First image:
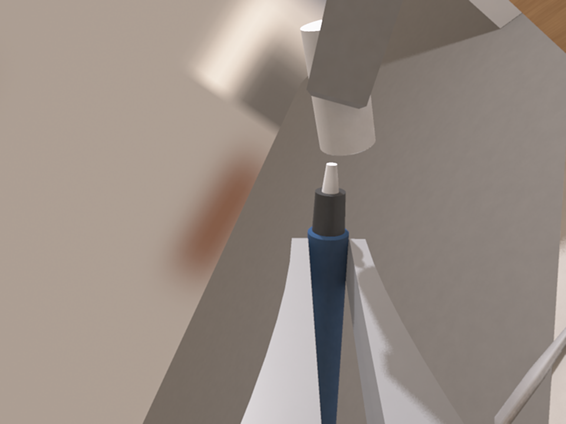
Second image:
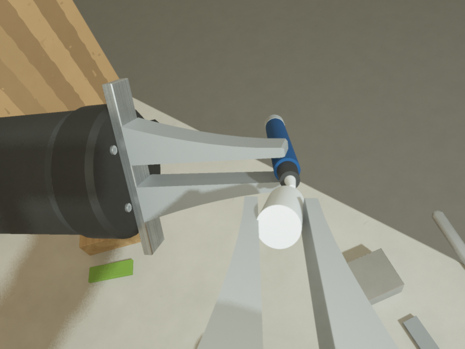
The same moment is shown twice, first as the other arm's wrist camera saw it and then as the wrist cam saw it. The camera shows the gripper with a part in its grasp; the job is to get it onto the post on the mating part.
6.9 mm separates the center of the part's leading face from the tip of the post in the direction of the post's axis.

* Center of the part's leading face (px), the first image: [347, 144]
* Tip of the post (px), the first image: [331, 164]
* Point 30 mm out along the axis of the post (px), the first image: [337, 59]
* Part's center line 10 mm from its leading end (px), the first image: [343, 111]
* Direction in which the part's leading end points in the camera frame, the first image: [0.19, 0.86, 0.48]
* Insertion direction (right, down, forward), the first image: [-0.02, 0.94, 0.35]
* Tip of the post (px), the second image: [292, 188]
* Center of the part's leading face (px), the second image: [285, 203]
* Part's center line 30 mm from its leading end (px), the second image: [279, 224]
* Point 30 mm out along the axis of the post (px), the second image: [300, 219]
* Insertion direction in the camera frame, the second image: [0.03, -0.36, 0.93]
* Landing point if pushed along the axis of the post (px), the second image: [284, 196]
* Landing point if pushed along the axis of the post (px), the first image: [346, 167]

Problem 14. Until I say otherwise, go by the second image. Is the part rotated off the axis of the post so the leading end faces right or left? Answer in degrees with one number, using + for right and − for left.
7

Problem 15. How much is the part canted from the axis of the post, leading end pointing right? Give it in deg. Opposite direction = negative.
7

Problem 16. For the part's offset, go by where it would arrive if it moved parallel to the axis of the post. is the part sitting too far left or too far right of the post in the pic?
too far left

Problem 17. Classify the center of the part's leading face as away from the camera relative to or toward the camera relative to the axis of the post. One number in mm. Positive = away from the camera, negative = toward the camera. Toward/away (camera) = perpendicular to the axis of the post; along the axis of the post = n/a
3.3

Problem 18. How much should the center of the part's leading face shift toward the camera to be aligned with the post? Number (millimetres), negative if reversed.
3.3

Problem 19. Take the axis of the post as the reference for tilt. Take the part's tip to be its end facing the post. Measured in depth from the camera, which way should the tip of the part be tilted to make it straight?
Toward the camera

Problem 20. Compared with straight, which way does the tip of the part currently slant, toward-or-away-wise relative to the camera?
Away from the camera
